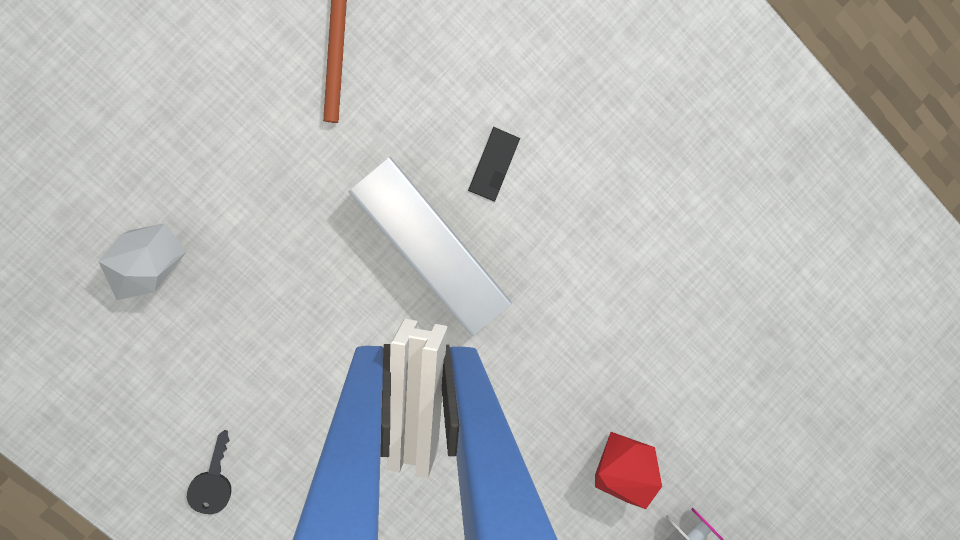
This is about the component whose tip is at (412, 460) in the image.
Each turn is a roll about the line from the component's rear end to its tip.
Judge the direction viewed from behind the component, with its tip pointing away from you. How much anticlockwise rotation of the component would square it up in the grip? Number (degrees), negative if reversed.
16.4
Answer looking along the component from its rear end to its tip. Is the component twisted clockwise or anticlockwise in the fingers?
Clockwise
